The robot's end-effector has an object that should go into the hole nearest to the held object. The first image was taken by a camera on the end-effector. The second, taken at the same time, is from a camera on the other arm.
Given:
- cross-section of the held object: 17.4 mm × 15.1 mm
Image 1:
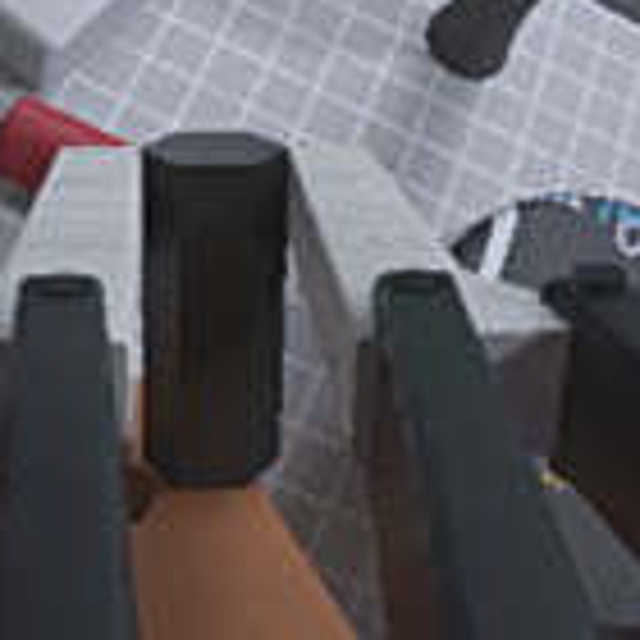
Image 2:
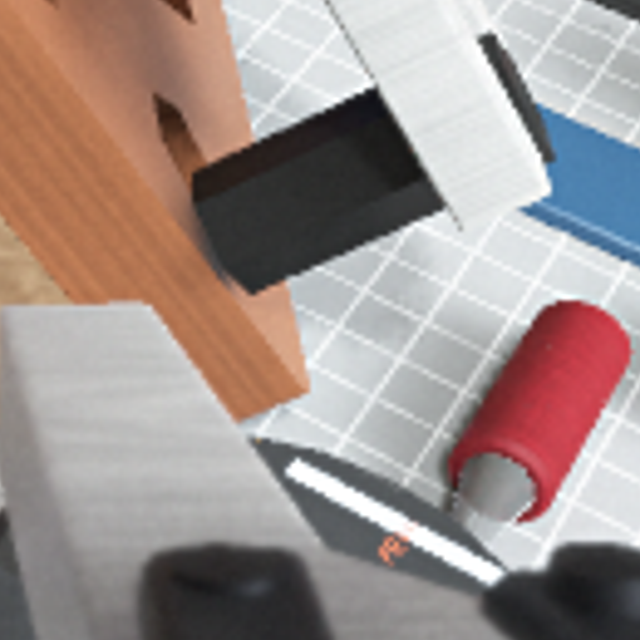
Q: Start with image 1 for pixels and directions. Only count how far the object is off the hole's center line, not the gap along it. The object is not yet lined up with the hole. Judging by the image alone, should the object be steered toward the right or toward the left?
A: Toward the left

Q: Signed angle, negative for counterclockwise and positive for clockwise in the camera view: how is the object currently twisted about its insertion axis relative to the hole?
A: 14°

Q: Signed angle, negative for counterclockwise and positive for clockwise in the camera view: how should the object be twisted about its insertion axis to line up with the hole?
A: -14°

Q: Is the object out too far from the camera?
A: Yes

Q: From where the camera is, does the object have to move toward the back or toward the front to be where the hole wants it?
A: front
